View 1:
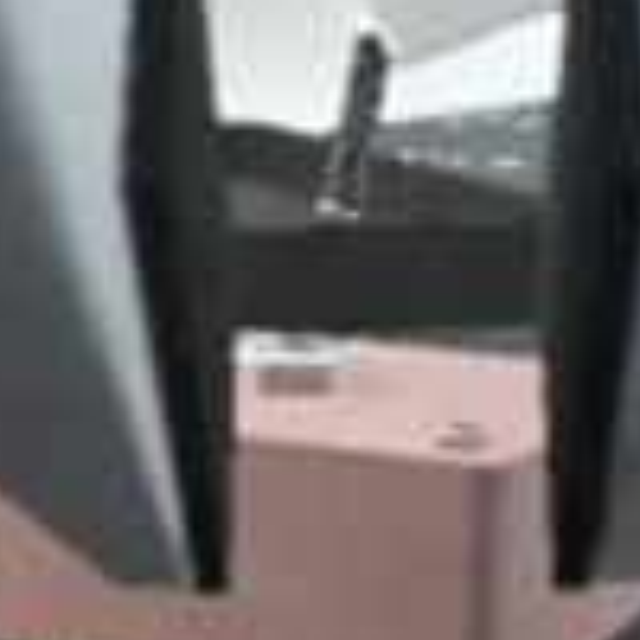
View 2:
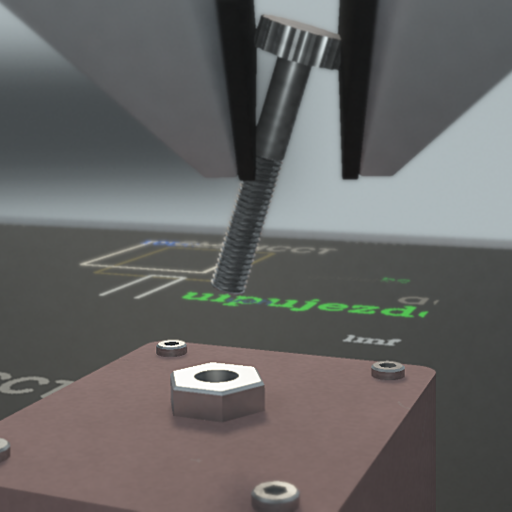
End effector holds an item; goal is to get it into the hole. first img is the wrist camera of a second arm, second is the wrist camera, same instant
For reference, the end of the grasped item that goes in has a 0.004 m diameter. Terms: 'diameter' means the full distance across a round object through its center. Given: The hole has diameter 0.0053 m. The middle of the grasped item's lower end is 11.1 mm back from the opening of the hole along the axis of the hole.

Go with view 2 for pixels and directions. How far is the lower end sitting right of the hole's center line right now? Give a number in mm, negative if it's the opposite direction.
1.4

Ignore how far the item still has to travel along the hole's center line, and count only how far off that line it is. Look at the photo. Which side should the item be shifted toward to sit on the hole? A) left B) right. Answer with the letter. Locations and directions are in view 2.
A

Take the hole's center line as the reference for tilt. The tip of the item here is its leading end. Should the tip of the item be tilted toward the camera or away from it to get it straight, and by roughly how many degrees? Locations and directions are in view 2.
Toward the camera, 10°

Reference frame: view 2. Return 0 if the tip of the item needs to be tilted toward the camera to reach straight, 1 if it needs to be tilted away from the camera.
0

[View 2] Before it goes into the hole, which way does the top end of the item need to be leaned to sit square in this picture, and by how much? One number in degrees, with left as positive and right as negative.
16°

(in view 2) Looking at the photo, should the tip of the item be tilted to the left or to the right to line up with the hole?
To the right.

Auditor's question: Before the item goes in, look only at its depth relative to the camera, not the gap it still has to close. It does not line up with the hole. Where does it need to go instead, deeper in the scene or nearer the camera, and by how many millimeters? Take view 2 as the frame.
Deeper in the scene, 3.9 mm

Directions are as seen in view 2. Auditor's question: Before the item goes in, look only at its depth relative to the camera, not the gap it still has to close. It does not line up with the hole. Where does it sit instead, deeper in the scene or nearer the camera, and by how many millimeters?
Nearer the camera, 3.9 mm
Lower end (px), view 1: (339, 216)
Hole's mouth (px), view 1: (292, 345)
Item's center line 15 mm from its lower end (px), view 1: (374, 47)
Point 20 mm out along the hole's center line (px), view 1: (294, 113)
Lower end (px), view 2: (227, 287)
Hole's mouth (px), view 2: (216, 375)
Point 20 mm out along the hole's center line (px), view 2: (213, 204)
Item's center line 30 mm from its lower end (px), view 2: (304, 27)
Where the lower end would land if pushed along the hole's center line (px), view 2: (228, 386)
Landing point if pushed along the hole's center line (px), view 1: (338, 343)

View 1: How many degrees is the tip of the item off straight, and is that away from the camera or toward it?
16°, toward the camera

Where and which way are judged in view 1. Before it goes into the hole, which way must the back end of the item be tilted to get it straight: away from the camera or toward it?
The back end must be tilted 16° toward the camera.

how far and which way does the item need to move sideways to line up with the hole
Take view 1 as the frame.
4.0 mm left
